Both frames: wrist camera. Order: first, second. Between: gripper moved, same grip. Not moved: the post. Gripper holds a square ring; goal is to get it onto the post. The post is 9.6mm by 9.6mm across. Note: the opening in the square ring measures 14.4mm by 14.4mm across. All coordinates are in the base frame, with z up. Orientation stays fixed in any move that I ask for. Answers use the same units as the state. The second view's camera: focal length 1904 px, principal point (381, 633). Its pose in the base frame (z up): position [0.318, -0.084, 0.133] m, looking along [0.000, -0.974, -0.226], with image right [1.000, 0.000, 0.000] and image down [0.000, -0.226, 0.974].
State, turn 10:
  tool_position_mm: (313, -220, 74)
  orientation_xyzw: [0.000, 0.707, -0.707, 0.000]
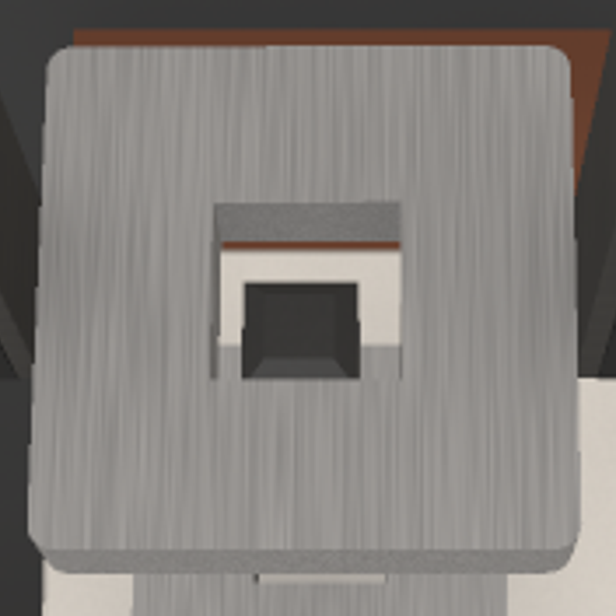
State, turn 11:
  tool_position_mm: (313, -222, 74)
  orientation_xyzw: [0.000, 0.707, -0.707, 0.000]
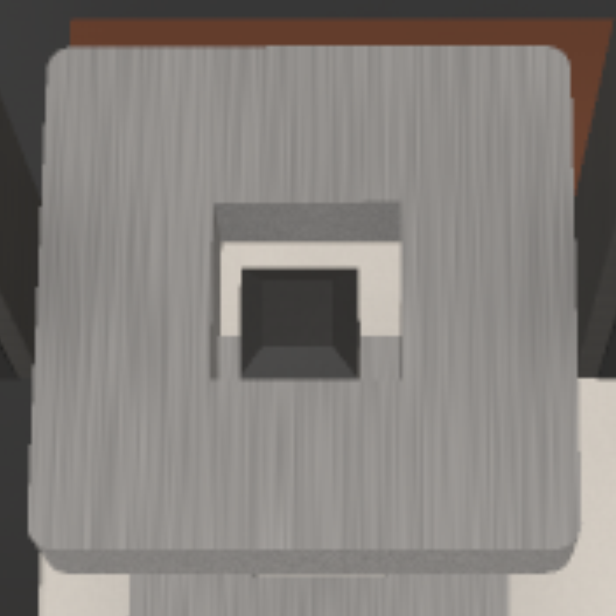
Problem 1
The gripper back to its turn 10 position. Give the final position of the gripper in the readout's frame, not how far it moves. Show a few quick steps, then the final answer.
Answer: Now at (313, -222, 74)
Move by (0, 2, 0)
x: 313 + 0 = 313
y: -222 + 2 = -220
z: 74 + 0 = 74
So: (313, -220, 74)
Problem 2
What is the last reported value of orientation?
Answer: [0.000, 0.707, -0.707, 0.000]
